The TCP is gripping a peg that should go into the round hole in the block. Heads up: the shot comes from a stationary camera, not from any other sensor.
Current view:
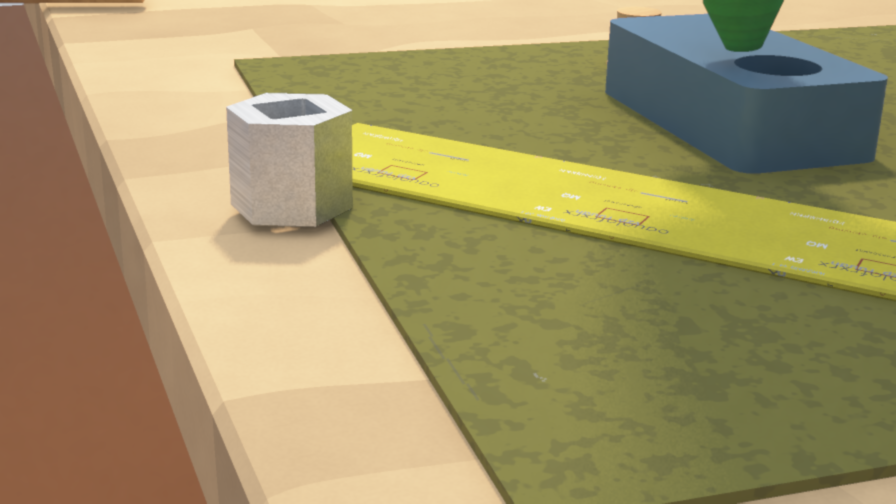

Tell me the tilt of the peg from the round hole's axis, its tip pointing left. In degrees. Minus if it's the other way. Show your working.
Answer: Tip at [743, 46]
10 mm back along its center line: [743, 8]
If it were straight, that would be at [747, 8]
The difference has a component of 4.3 px left
At about 3.99 px/mm, that's 4.3 / 3.99 = 1.1 mm
Its back end leans asin(1.1 / 10) = 6° that way, so its tip points right
Answer: -6
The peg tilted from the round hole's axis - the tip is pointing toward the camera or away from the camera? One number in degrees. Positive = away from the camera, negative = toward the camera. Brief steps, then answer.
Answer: If it were straight, the peg would be seen about 77° from end-on
It's seen about 73° from end-on
Its back end leans 77 - 73 = 4° toward the camera, so its tip points away from the camera
Answer: 4
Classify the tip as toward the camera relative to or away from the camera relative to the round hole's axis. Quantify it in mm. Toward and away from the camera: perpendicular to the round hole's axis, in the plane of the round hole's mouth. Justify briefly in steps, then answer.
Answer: Tip at [743, 46], round hole at [777, 65]
Gap along the axis ≈ 3.8 mm
Pushed straight in, it lands at [741, 61]
Its miss has a component of 1.2 px away from the camera
Scale that way ≈ 0.9 px/mm
Offset = 1.2 / 0.9 = 1.3 mm
Answer: Away, 1.3 mm
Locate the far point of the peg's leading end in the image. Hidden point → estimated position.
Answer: [744, 41]
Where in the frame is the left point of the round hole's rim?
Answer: [734, 61]
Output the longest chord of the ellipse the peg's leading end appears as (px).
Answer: 37 px
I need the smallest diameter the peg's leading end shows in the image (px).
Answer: 11 px
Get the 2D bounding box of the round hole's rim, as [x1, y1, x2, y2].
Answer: [734, 54, 822, 76]
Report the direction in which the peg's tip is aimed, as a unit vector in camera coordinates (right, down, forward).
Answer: [0.10, 0.90, 0.43]
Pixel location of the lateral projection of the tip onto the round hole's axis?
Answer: [779, 50]
